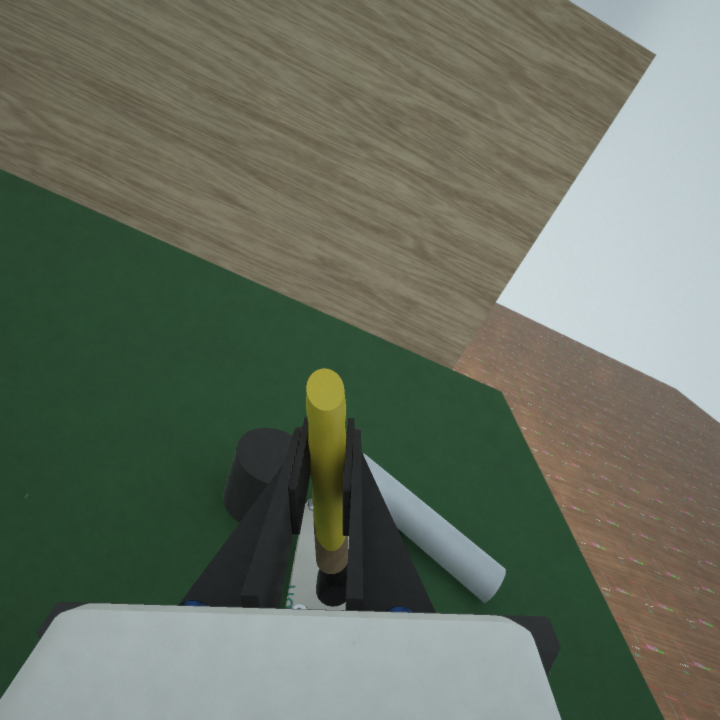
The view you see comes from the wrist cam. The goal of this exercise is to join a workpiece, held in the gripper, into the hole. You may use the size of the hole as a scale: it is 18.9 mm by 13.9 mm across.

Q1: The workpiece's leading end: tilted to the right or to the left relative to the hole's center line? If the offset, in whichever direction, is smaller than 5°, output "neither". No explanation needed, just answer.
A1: neither
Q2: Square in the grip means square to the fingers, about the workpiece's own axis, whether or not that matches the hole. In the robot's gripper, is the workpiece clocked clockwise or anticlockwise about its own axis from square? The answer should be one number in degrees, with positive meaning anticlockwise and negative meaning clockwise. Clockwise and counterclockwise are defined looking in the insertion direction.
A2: 9
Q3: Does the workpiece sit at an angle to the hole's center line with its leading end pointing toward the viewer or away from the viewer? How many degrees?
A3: 0°
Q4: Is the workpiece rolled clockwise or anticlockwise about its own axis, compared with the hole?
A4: anticlockwise
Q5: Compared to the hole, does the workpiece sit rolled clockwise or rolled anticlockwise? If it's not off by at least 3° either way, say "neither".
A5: anticlockwise
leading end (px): (331, 553)
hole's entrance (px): (334, 581)
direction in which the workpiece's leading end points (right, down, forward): [-0.01, 0.88, 0.47]
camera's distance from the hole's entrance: 17.4 cm
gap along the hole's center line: 16.3 mm
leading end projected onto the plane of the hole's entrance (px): (332, 581)
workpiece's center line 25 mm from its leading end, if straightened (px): (330, 505)
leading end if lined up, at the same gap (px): (334, 554)
